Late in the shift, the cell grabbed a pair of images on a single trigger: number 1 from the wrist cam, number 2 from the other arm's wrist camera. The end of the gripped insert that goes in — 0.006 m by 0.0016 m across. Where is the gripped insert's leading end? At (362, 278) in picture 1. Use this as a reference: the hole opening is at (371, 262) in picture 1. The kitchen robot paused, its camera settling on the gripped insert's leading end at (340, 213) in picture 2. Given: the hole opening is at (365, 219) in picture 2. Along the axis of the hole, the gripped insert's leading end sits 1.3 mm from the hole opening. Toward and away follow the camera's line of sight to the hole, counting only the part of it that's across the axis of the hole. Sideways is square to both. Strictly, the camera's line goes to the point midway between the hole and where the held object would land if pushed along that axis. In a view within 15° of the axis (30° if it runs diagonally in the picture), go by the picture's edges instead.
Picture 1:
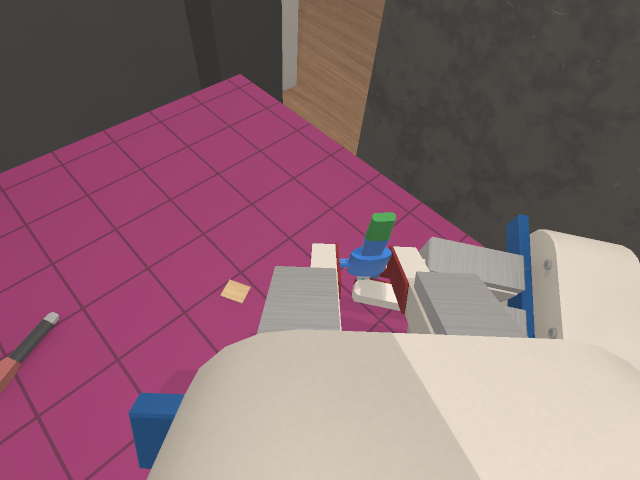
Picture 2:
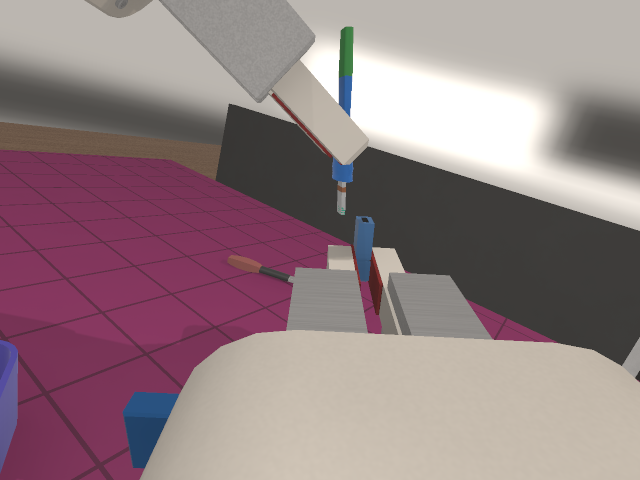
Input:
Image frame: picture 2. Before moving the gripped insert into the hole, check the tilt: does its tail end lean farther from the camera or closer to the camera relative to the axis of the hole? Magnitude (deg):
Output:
1° farther
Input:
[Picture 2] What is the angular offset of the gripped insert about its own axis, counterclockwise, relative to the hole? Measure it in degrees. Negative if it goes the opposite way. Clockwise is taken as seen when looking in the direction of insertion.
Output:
12
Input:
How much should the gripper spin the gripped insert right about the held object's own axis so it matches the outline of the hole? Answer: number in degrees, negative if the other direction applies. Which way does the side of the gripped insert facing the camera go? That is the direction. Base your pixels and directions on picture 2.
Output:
-12
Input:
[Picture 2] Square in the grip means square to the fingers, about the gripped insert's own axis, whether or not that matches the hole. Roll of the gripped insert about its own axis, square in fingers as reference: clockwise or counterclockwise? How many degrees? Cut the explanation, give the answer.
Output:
4° counterclockwise
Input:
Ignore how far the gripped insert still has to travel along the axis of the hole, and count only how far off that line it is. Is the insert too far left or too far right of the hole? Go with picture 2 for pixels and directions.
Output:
left
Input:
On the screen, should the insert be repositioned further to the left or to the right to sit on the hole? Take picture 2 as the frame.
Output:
It should be repositioned further to the right.
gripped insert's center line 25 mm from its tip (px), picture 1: (369, 260)
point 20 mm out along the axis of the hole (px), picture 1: (378, 245)
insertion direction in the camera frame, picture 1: [-0.02, 0.42, 0.91]
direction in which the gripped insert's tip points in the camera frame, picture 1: [0.00, 0.39, 0.92]
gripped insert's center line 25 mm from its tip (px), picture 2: (343, 147)
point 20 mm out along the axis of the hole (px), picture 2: (369, 167)
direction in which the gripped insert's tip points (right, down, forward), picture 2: [-0.02, 0.95, 0.30]
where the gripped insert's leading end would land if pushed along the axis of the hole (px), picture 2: (340, 216)
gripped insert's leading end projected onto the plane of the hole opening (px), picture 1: (362, 279)
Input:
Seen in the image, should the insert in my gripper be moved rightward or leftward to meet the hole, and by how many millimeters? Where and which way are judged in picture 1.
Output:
Rightward, 1 mm
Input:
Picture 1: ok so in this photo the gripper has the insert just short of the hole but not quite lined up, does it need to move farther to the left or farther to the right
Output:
farther to the right
